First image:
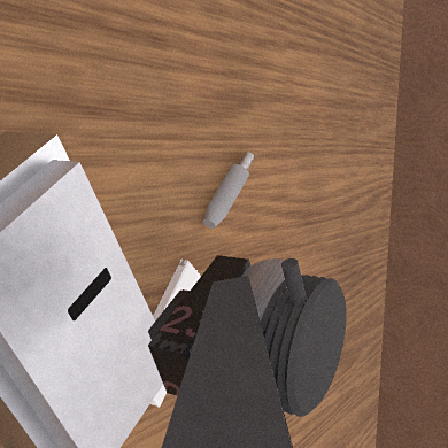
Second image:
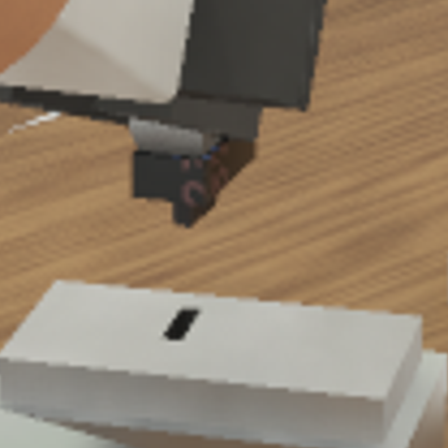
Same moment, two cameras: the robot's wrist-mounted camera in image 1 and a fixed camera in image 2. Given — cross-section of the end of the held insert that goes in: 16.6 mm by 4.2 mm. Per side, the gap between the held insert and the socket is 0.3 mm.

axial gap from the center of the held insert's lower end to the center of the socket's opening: 25 mm
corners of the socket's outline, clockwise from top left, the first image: (106, 266), (112, 278), (73, 322), (66, 310)
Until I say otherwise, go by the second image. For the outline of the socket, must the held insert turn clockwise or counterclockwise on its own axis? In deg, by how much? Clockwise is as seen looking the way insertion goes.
4° counterclockwise
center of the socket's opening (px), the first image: (90, 293)
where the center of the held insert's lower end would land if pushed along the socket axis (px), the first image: (96, 297)
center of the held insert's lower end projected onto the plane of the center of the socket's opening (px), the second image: (196, 322)
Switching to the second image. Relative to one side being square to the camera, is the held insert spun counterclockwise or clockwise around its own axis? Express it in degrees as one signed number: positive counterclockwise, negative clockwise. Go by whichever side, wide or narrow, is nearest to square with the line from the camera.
-19
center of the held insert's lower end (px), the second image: (195, 215)
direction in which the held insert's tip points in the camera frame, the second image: [0.02, 0.92, 0.39]
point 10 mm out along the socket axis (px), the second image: (181, 280)
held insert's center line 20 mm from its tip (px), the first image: (233, 328)
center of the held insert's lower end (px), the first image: (166, 315)
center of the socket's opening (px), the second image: (181, 323)
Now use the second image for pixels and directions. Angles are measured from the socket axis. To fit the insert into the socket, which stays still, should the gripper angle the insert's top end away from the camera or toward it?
Angle the top end 3 degrees toward the camera.
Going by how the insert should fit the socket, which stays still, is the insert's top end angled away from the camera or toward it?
The top end is angled 3 degrees away from the camera.
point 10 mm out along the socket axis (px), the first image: (117, 300)
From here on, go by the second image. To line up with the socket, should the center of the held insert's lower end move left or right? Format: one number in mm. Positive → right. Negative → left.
-3
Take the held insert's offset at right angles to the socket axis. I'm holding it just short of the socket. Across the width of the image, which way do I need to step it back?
To the left.
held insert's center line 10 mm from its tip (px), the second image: (195, 169)
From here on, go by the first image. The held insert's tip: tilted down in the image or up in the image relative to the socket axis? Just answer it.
down
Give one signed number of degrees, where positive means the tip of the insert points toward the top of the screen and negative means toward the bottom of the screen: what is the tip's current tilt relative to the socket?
-2
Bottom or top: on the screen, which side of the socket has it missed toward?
bottom
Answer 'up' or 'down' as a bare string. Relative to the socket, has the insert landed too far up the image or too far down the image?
down
